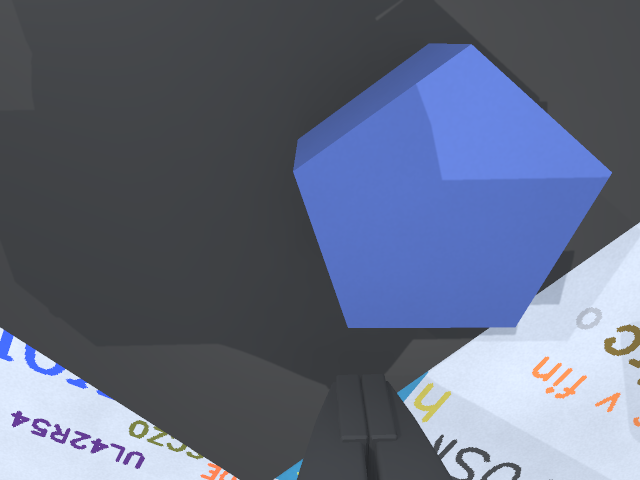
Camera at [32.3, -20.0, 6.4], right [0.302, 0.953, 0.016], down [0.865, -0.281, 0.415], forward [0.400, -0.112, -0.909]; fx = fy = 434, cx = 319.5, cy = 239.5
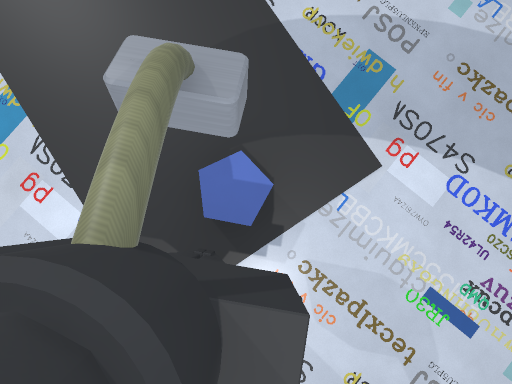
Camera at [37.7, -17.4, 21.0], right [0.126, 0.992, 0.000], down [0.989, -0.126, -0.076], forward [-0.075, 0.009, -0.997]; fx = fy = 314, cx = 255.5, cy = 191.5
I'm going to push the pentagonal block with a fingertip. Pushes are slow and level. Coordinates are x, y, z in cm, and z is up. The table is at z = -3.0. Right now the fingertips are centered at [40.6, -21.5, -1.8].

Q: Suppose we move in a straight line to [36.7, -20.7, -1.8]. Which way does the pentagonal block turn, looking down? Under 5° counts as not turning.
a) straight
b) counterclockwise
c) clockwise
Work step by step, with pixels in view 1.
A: The push goes from [359, 404] to [344, 265].
In view 1, it goes mostly up.
The center of mass is at [428, 196].
The push's line passes left of the center of mass.
Pushing up, left of the center of mass, turns it clockwise.
Answer: c

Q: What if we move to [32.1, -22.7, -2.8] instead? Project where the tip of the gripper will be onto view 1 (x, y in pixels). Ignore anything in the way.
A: [180, 74]
